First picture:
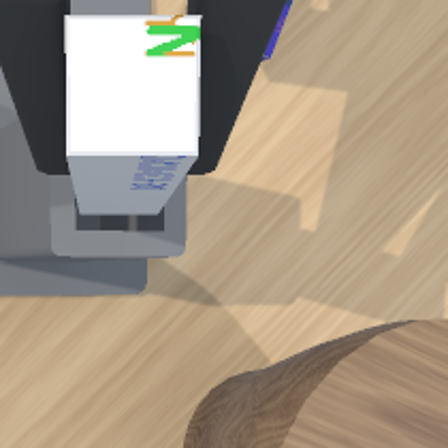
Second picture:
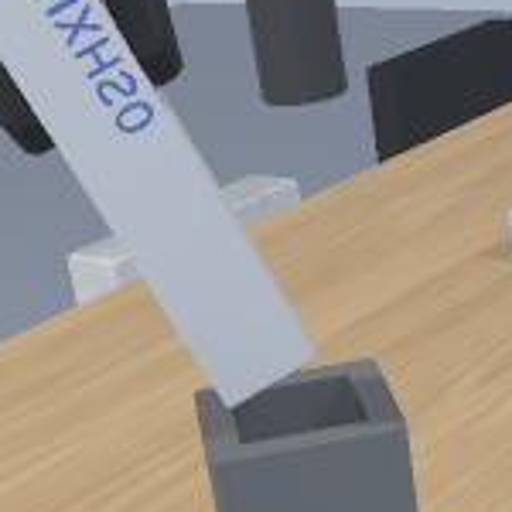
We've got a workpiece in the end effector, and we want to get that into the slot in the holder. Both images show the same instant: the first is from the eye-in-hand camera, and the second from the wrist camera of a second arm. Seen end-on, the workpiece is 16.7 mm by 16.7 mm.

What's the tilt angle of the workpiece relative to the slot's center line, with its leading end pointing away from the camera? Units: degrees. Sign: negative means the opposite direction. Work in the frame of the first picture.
20.1
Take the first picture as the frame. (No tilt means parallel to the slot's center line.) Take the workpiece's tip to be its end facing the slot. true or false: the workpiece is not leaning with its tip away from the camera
false
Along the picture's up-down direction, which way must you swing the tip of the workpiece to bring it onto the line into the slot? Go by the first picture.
Upward
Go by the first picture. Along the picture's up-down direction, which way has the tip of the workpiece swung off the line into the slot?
Downward
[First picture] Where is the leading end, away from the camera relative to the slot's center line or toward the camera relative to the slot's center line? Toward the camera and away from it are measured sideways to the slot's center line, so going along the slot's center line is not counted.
Toward
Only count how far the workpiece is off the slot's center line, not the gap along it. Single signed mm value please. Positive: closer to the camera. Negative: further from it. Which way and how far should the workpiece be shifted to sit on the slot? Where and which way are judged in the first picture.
-3
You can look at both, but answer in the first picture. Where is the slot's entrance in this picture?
(120, 181)
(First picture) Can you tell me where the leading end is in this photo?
(119, 173)
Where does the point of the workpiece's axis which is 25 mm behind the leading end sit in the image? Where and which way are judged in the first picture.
(121, 156)
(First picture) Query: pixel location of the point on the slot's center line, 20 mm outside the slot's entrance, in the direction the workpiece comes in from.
(158, 172)
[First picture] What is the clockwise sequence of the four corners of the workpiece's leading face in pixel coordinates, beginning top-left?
(82, 135), (156, 135), (155, 211), (82, 211)
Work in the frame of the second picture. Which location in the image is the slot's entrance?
(296, 408)
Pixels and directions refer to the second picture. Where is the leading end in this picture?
(268, 368)
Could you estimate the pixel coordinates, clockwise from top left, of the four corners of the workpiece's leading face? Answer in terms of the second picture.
(223, 375), (302, 330), (314, 360), (231, 408)
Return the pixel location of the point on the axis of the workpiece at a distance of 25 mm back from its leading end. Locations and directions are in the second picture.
(190, 244)
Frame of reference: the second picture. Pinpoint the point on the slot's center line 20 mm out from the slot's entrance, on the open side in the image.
(278, 297)
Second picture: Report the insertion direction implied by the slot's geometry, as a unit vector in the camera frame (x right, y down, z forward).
[0.10, 0.90, 0.43]
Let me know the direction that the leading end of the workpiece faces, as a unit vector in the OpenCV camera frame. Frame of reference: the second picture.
[0.44, 0.78, 0.44]
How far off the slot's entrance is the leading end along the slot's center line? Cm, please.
0.8 cm
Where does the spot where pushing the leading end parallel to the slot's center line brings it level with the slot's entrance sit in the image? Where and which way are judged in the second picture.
(275, 410)
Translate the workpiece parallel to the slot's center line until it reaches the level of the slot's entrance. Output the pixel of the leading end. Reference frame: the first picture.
(105, 177)
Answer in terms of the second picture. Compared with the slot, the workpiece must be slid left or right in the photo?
Right
